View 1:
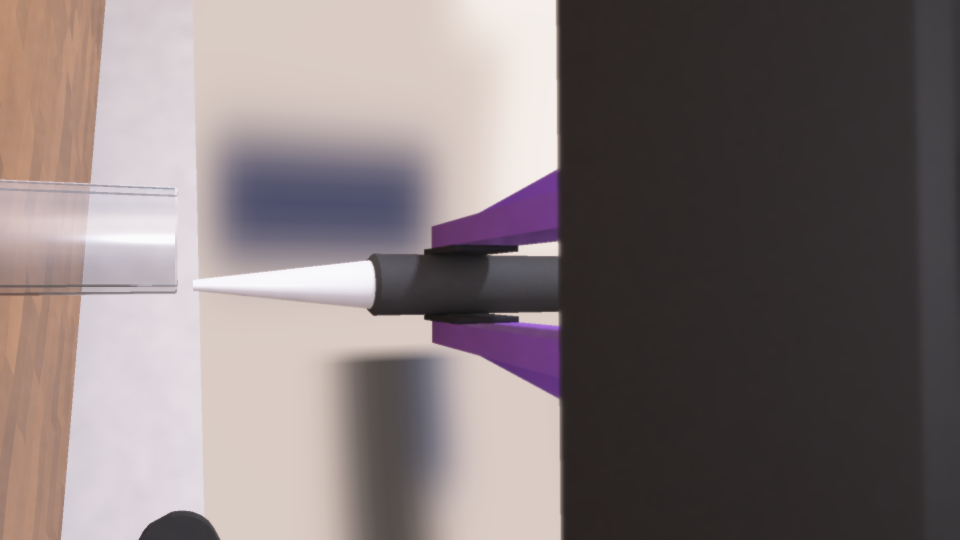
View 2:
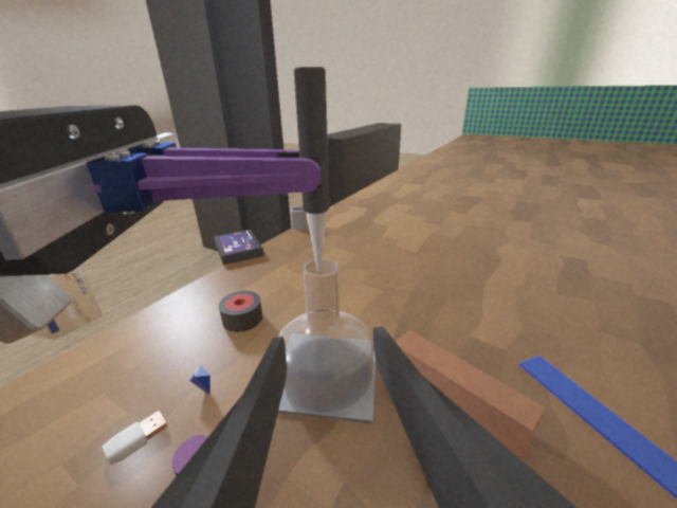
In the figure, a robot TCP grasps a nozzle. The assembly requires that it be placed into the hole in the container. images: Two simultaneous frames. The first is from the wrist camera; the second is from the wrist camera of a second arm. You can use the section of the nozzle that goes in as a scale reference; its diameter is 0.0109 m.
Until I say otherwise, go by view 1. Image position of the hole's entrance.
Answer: (177, 240)
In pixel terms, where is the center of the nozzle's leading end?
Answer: (193, 285)
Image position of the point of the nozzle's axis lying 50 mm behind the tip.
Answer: (424, 284)
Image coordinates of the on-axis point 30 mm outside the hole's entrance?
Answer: (324, 243)
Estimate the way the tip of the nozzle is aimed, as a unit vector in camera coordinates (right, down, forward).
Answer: [-0.92, 0.00, -0.39]
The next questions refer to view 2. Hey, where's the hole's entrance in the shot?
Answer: (320, 267)
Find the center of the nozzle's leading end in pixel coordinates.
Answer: (319, 270)
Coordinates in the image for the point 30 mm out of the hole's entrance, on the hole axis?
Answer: (318, 221)
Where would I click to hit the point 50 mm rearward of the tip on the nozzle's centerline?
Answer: (315, 185)
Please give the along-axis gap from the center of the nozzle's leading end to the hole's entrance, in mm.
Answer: 3 mm
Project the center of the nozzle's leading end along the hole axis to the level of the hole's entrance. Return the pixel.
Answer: (319, 274)
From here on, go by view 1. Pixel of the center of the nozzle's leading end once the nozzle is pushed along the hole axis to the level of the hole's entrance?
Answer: (177, 285)
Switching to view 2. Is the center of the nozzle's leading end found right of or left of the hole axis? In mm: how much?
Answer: left, 1 mm
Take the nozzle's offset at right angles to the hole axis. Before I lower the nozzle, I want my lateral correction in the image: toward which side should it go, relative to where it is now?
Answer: The right.
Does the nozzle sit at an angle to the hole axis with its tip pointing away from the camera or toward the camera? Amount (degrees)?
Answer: 0 degrees
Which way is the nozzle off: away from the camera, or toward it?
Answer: toward
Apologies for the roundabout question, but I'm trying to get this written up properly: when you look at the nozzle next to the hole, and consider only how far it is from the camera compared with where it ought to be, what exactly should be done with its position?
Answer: Move it farther from the camera
